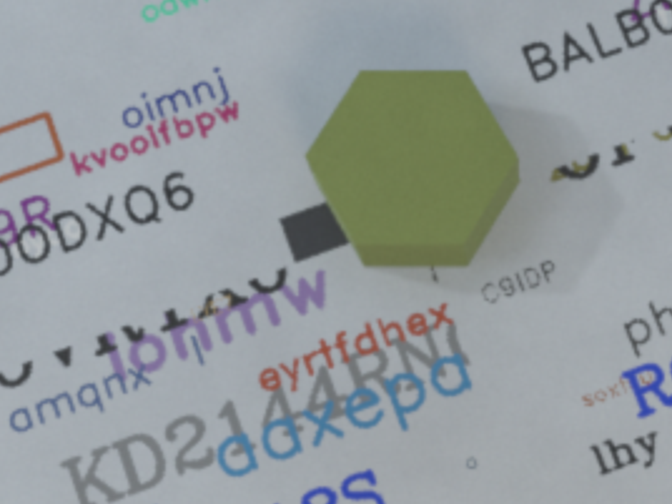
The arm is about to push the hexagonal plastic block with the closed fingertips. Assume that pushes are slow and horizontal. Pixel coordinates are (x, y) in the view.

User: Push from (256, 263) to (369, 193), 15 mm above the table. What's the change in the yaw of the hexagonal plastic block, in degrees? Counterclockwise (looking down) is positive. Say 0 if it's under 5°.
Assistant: 0
